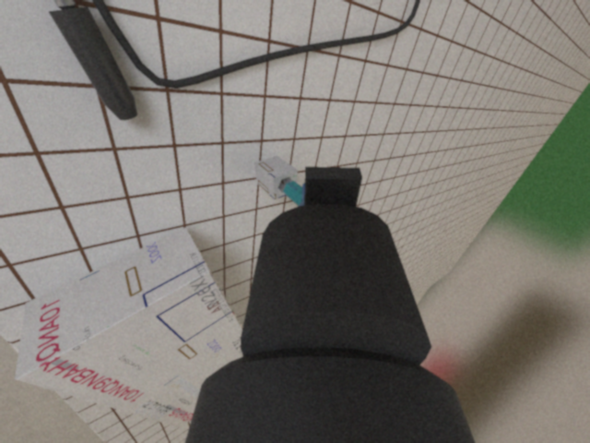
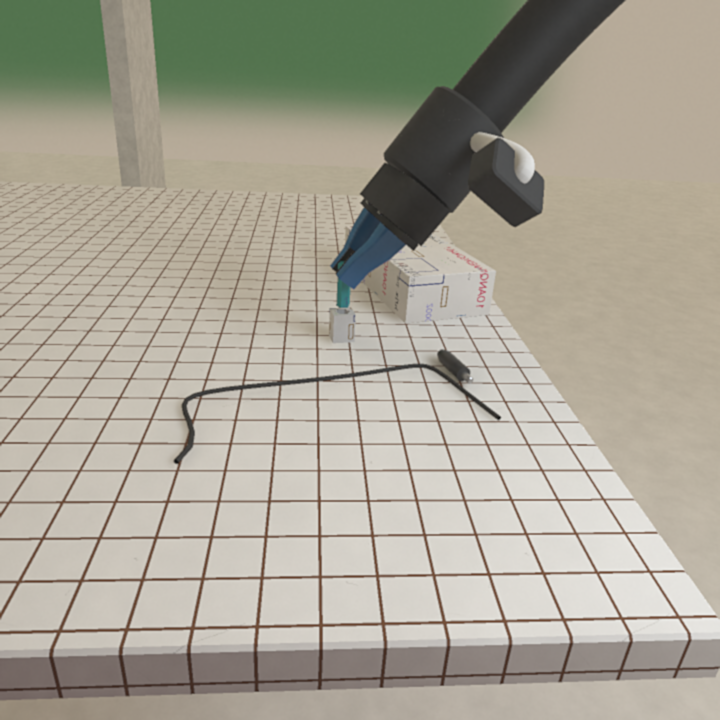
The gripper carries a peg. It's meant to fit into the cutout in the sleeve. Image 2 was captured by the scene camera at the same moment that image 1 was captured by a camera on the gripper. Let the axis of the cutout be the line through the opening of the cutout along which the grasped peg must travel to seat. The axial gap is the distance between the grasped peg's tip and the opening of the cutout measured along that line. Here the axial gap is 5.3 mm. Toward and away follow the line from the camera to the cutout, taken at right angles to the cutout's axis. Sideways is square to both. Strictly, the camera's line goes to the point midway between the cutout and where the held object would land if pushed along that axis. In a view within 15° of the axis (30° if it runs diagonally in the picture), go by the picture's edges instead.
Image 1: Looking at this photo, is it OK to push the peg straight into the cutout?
Yes. It's lined up and straight, so slide it straight in.
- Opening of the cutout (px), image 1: (285, 185)
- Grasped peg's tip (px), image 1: (290, 188)
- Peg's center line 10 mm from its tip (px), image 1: (299, 195)
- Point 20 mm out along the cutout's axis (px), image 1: (303, 199)
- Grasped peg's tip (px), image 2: (342, 305)
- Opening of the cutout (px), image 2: (342, 311)
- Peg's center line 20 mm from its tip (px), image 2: (344, 283)
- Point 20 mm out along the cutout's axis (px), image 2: (343, 289)
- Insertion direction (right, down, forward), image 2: [-0.06, 0.90, 0.44]
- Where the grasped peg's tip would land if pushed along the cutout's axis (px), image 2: (342, 311)
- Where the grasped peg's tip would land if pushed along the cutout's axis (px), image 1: (285, 185)
